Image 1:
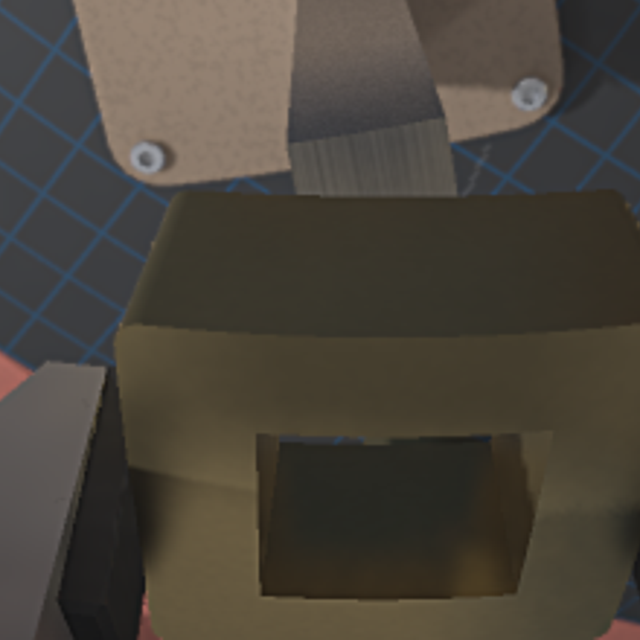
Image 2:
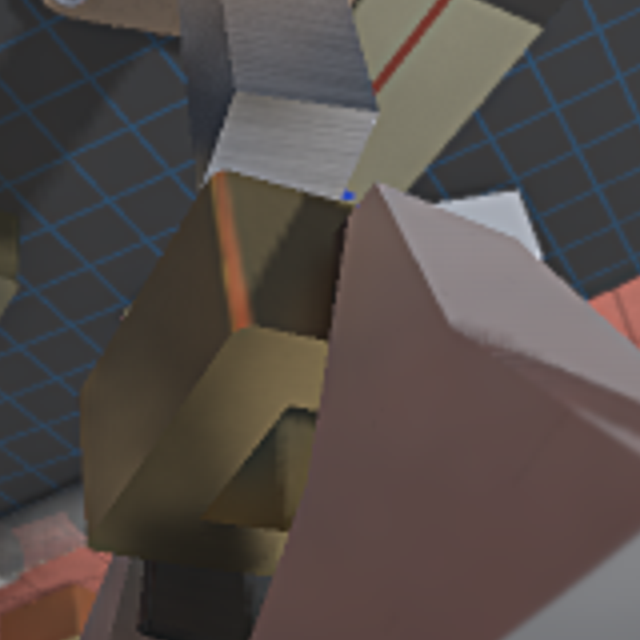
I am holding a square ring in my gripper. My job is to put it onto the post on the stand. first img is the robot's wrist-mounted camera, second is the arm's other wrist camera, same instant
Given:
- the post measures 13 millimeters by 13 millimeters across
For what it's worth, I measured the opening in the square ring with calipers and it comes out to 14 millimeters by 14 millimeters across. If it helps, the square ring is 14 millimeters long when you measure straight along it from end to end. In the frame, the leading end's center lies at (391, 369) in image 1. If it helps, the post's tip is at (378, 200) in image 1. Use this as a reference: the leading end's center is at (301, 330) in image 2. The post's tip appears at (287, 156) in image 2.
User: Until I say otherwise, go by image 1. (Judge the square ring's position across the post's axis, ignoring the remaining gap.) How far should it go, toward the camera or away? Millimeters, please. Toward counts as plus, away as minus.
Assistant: +1.9 mm
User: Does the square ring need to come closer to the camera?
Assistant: Yes.
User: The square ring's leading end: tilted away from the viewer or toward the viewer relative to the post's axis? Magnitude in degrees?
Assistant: toward, 0.2°
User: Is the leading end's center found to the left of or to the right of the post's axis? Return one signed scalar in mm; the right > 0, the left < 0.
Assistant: -0.6
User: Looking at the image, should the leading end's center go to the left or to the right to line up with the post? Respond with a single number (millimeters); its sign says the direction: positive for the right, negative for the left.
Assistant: 0.6
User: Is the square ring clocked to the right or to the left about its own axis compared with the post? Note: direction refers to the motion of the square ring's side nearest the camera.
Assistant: right
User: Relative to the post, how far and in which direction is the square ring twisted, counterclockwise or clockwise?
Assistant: It's twisted 10.6° clockwise.
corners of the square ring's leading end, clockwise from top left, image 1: (169, 185), (627, 185), (569, 494), (189, 493)
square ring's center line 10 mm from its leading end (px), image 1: (395, 477)
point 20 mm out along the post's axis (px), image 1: (397, 344)
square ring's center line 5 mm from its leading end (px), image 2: (312, 381)
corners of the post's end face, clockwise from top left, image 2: (235, 91), (379, 112), (333, 214), (197, 198)
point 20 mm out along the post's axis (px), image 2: (322, 335)
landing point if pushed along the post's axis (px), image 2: (268, 148)
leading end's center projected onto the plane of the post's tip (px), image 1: (374, 220)
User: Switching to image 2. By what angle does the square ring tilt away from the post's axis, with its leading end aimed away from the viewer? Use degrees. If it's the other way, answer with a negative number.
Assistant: 2.2
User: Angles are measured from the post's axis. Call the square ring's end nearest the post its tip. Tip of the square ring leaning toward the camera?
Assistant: No
